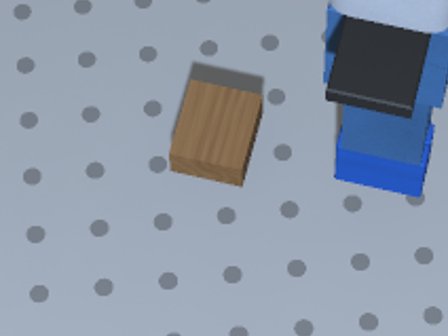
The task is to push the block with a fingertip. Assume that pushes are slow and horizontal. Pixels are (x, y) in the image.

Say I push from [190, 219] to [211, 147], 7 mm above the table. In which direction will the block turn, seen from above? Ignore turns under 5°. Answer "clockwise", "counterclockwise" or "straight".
straight
